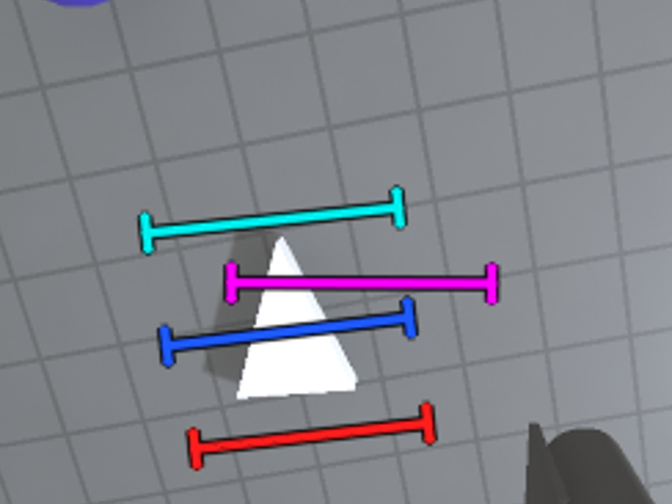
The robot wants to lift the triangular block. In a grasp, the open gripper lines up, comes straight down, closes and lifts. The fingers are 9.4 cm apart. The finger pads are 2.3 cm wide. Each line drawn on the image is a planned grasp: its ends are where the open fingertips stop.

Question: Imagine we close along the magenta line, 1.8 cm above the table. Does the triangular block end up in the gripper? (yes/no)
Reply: no
